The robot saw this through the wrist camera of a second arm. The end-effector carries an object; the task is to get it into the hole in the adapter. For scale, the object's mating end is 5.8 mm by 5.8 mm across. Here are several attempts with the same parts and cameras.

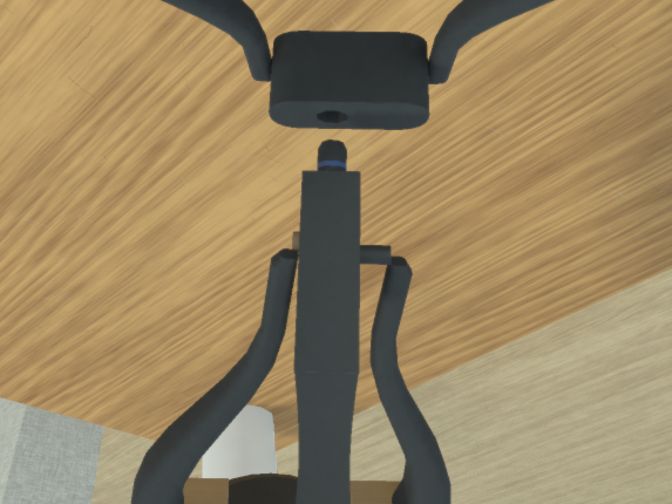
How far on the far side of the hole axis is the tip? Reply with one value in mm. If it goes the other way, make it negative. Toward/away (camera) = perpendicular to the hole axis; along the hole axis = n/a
0.0
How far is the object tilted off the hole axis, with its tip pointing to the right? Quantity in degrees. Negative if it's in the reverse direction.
0
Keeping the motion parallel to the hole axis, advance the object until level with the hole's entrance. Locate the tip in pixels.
(333, 116)
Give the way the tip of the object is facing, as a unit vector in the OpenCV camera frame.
[0.03, -0.92, 0.40]

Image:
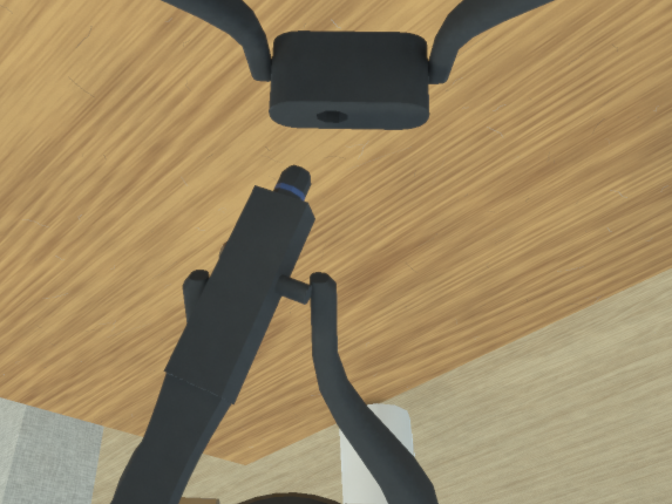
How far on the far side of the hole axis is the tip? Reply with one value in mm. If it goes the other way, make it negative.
-0.3
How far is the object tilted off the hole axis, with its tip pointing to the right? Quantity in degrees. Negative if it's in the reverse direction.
21
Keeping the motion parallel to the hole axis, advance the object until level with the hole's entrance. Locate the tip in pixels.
(302, 115)
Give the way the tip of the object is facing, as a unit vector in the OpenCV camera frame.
[0.38, -0.82, 0.43]

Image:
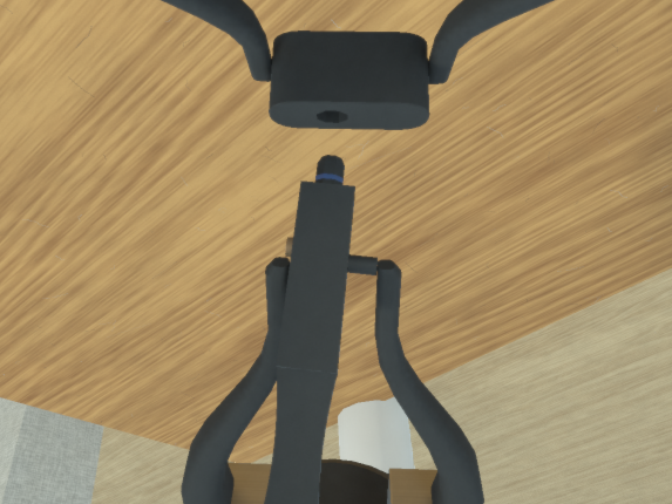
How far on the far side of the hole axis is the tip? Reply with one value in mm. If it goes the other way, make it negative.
10.7
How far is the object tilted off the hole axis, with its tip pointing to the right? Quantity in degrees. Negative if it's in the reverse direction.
5
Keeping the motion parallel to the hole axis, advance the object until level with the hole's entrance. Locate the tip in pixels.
(332, 135)
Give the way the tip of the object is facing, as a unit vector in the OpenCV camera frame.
[0.11, -0.89, 0.44]

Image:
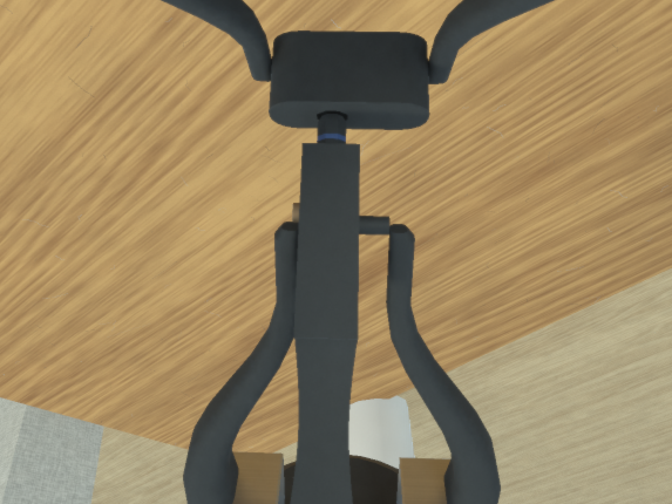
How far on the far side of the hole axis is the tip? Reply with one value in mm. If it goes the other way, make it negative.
0.0
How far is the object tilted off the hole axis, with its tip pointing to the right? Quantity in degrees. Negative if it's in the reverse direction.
0
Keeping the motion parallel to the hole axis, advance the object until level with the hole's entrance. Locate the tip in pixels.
(332, 116)
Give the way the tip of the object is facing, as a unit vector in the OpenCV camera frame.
[0.03, -0.92, 0.40]

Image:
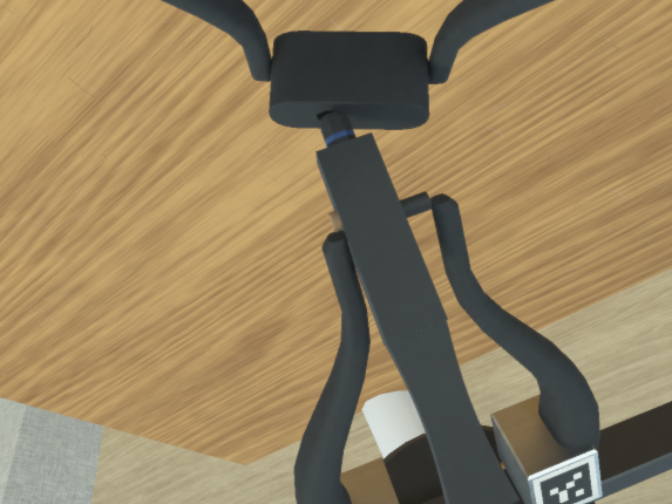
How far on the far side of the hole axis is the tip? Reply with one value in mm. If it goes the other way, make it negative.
-4.3
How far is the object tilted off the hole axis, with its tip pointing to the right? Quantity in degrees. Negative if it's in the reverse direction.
-21
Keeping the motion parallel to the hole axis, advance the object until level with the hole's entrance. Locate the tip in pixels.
(331, 108)
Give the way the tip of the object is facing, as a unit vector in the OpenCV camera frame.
[-0.34, -0.87, 0.36]
